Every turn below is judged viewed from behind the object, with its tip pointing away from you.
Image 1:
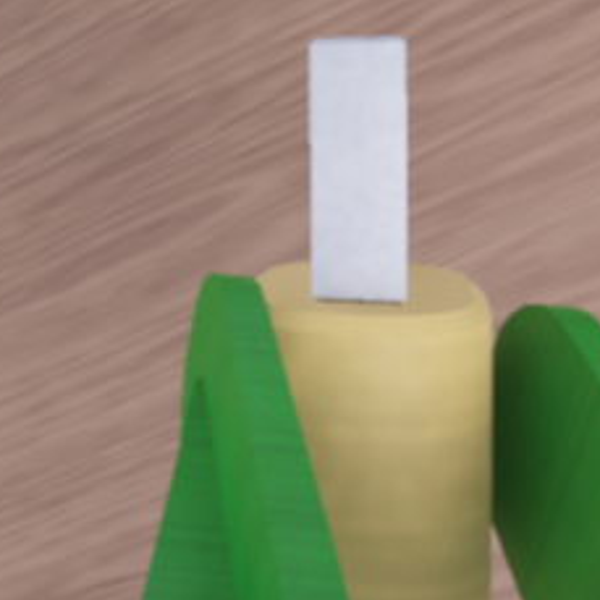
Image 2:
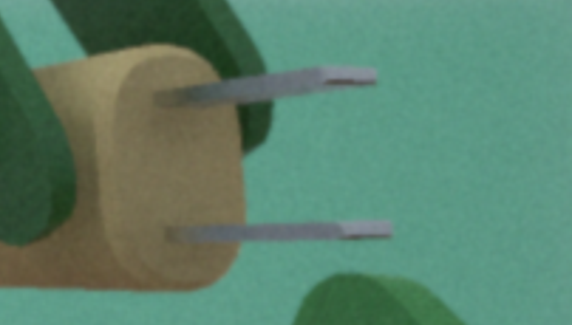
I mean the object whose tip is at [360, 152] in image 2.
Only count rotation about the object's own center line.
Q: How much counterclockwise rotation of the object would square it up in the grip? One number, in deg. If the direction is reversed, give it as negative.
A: -17
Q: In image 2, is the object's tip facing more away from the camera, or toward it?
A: toward
